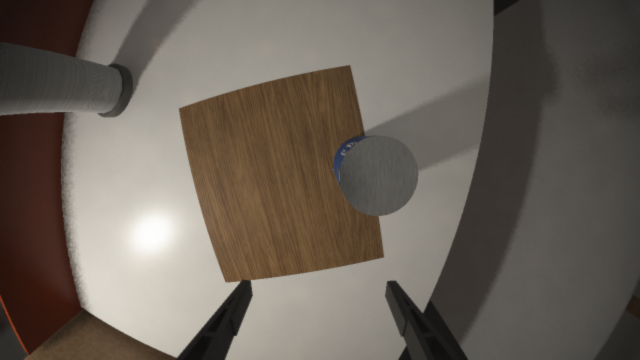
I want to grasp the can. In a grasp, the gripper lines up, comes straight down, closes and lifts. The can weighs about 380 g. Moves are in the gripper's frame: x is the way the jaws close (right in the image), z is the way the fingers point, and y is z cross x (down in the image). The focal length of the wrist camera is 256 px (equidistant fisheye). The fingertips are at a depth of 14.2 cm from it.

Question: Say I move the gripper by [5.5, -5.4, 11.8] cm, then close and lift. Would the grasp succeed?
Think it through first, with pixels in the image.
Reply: Open fingertips: [334, 173] and [413, 173]
Their height above the table: 8.6 cm
Way in: clear.
The fingers overlap it by 2.4 cm from their tips.
Width at the pads: 7.3 cm
Once gripped, the pads press on it head-on.
Weight: about 380 g
Center of mass: [369, 169], 0.1 cm horizontally from the middle of where it's gripped
The pads can hold that.
Answer: Yes

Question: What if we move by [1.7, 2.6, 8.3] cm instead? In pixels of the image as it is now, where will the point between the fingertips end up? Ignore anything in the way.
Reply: [337, 264]

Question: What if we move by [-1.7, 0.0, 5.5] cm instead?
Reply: [297, 251]

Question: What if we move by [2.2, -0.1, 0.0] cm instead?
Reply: [355, 289]

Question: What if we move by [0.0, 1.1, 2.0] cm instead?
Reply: [318, 287]

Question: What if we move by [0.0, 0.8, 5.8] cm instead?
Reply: [319, 259]

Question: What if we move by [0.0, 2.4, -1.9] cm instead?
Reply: [318, 340]

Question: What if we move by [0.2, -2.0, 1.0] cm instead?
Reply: [321, 254]

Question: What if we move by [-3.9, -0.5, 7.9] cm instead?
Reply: [274, 234]
